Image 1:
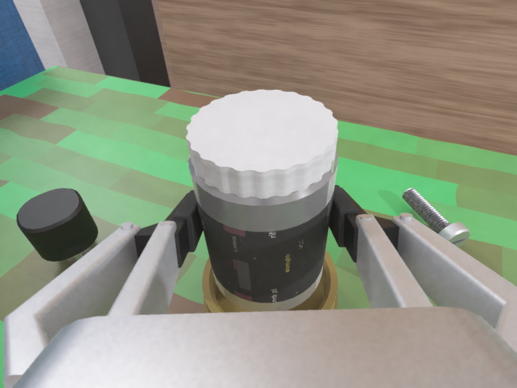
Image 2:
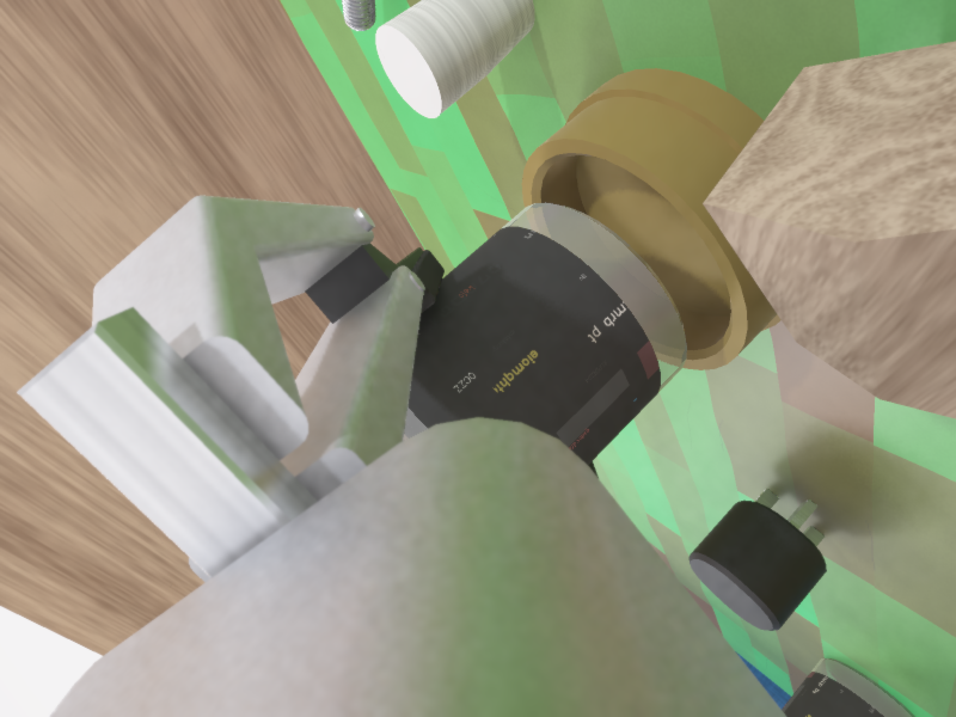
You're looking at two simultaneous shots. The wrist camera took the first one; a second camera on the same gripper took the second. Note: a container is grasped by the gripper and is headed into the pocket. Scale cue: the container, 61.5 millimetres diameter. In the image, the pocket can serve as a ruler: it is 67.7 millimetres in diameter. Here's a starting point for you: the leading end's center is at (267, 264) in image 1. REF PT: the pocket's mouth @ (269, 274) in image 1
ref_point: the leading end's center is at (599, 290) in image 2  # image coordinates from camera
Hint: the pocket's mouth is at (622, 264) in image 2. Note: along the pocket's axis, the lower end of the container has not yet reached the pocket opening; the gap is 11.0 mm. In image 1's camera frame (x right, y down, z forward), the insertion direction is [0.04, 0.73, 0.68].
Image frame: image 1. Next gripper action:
It's lined up and straight, so guide it straight in.
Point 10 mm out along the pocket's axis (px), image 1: (269, 264)
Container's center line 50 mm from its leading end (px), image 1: (264, 201)
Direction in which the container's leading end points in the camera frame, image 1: [0.04, 0.73, 0.68]
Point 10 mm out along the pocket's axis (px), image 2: (598, 286)
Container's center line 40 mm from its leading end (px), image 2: (497, 387)
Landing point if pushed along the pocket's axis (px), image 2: (625, 266)
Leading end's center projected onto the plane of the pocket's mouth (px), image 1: (267, 275)
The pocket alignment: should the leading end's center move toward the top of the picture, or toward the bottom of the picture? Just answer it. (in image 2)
Up
